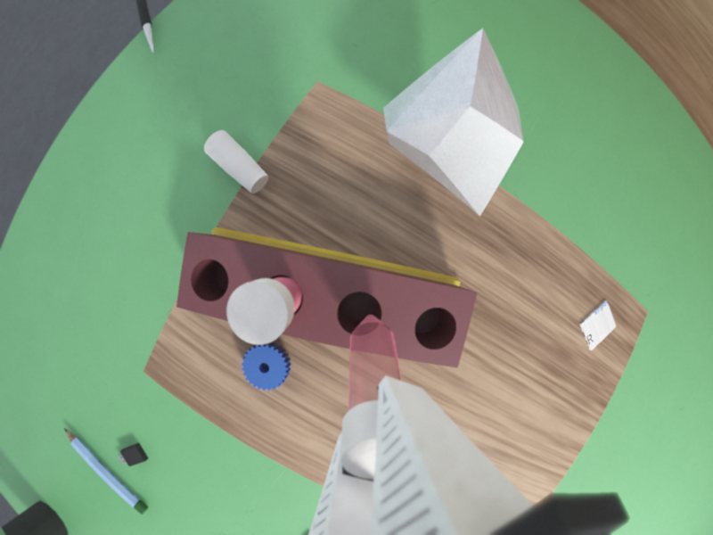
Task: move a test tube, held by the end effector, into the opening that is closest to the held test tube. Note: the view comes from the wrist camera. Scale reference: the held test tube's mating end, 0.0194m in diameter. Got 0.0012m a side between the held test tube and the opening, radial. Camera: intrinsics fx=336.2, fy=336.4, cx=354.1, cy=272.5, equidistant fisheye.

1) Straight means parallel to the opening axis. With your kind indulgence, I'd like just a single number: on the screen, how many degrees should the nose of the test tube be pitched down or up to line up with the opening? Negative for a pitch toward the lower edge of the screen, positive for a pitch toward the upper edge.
-21°

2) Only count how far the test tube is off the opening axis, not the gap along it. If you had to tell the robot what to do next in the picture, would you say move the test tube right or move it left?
I'd say move it left.

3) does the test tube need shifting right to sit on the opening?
no

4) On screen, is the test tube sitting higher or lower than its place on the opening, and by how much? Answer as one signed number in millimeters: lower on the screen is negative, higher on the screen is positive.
-2.1 mm

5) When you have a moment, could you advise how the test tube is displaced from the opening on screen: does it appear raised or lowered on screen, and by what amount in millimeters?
Lowered, 2.1 mm
